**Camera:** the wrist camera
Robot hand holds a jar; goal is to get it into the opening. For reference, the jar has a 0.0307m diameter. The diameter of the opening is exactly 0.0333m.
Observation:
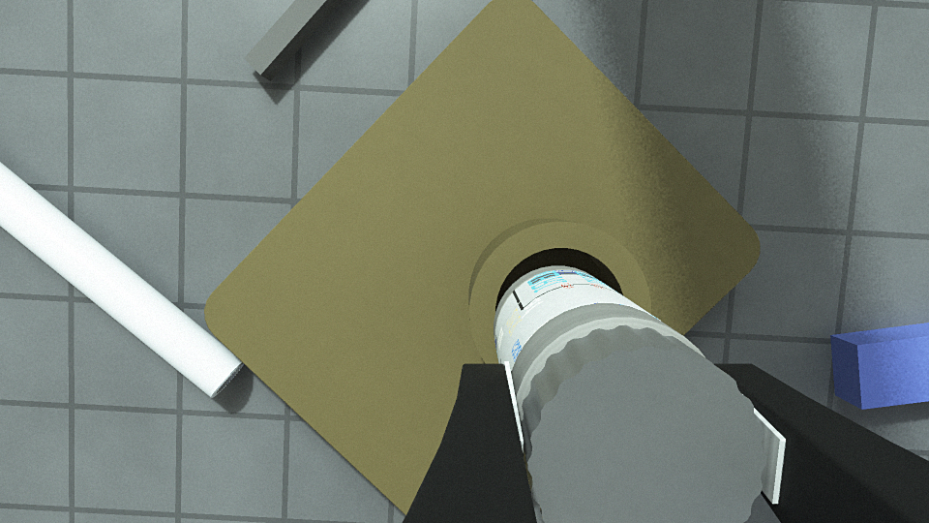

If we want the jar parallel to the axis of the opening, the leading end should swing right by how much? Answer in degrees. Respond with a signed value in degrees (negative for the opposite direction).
0
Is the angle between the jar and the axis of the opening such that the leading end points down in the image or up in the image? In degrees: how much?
up, 1°
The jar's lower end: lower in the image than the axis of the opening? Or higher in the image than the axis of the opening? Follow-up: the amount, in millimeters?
lower, 2.2 mm
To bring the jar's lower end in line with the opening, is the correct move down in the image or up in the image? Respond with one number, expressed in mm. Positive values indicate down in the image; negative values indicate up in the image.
-2.2
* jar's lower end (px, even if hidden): (555, 326)
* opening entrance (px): (560, 312)
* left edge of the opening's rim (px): (495, 312)
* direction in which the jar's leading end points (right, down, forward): [0.00, -0.11, 0.99]
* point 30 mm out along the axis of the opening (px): (581, 337)
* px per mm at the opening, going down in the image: 3.9
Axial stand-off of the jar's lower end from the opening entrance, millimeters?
Unclear when looking along the axis: probably 0 to 13 mm. A side view would settle it.
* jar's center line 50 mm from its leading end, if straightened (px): (597, 386)
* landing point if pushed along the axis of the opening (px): (551, 321)
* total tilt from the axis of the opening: 1°
